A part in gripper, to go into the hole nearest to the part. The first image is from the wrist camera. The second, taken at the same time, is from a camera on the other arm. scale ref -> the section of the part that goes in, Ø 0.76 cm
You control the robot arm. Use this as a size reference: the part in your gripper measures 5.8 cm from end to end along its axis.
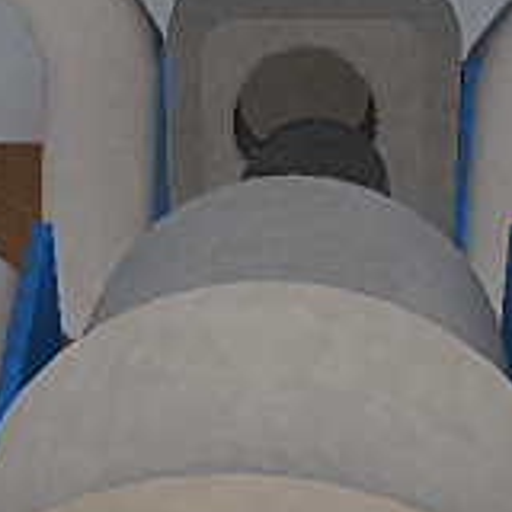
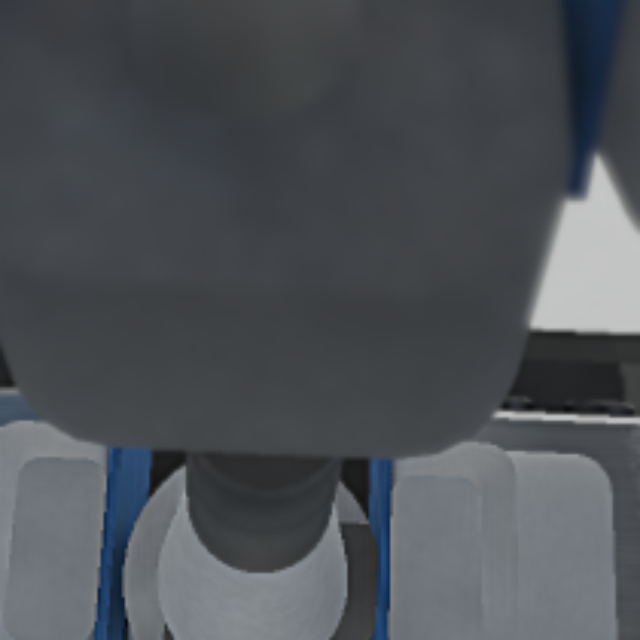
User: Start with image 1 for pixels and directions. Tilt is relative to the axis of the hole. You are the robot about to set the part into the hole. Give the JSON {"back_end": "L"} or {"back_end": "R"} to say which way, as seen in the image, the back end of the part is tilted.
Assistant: {"back_end": "L"}
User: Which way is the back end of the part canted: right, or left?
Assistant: It's canted left.
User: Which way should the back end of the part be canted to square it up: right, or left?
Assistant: It should be canted right.
